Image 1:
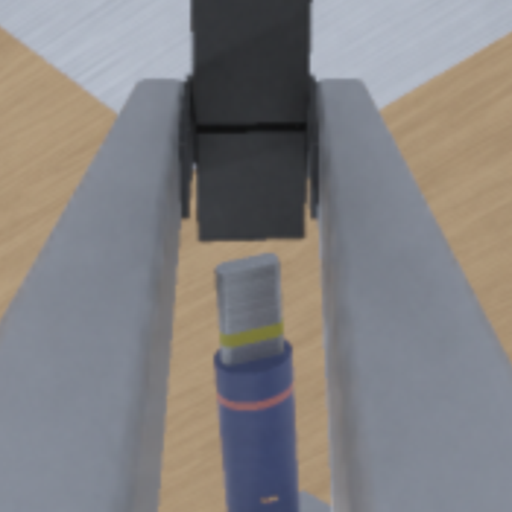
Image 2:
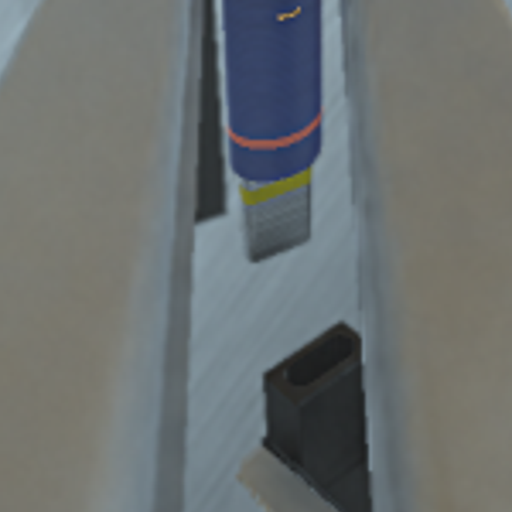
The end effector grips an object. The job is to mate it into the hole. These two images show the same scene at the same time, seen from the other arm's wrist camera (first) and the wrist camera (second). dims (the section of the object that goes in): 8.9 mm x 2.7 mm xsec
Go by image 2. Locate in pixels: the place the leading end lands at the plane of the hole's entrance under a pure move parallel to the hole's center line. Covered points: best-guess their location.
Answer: [281, 324]
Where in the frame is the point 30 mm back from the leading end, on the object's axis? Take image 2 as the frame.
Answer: [273, 59]
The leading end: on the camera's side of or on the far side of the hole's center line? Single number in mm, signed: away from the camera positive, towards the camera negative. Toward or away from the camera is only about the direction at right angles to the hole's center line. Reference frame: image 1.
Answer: +7
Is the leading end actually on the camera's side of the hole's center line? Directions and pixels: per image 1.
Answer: no
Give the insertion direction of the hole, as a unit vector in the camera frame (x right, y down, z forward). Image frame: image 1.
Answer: [0.01, -0.80, -0.60]
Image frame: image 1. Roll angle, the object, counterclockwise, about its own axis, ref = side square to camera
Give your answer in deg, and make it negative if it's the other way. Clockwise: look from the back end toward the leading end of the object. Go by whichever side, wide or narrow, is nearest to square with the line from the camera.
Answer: -13.6
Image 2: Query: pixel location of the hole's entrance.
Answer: [320, 360]
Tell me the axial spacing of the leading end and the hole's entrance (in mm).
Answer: 13 mm
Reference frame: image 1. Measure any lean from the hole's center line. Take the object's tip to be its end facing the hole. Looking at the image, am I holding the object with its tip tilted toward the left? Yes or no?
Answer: Yes
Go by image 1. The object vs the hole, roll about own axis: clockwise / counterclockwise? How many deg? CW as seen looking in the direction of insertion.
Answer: clockwise, 14.0°
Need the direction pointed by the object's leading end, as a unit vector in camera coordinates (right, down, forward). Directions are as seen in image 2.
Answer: [0.02, 0.81, 0.59]
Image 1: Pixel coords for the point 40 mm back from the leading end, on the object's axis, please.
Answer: [261, 480]
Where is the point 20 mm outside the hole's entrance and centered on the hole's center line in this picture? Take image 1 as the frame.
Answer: [250, 341]
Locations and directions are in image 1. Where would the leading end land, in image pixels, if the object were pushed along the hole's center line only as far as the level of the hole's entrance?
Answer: [246, 186]
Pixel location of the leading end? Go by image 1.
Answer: [247, 263]
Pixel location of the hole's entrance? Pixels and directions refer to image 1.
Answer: [250, 224]
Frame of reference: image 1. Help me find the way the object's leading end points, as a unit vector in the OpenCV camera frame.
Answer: [-0.05, -0.85, -0.53]
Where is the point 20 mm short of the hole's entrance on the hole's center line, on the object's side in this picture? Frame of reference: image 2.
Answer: [316, 235]
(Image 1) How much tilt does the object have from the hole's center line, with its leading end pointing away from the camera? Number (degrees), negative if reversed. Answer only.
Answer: +4.8
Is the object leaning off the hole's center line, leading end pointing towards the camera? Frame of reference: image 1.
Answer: no
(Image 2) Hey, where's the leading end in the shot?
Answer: [277, 245]
